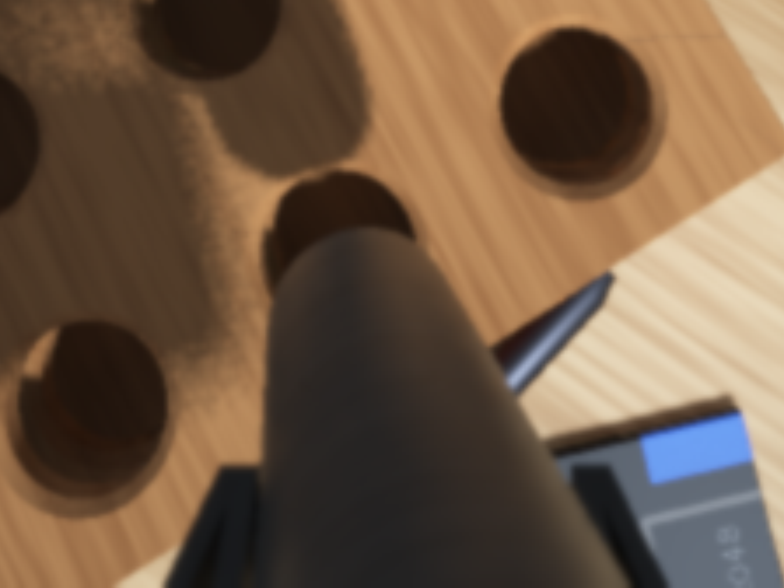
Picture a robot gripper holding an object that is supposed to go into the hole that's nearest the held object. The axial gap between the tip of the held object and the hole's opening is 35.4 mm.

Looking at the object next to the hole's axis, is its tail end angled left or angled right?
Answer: right
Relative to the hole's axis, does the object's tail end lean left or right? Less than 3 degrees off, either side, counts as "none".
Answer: right
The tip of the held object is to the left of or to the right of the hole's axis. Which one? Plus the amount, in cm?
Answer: right, 0.58 cm
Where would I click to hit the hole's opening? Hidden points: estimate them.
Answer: (337, 255)
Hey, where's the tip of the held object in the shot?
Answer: (363, 331)
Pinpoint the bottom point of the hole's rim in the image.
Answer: (336, 342)
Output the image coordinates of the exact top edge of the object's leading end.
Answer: (364, 227)
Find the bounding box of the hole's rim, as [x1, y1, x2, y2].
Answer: [257, 171, 416, 341]
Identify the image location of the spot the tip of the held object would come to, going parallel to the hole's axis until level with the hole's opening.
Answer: (372, 261)
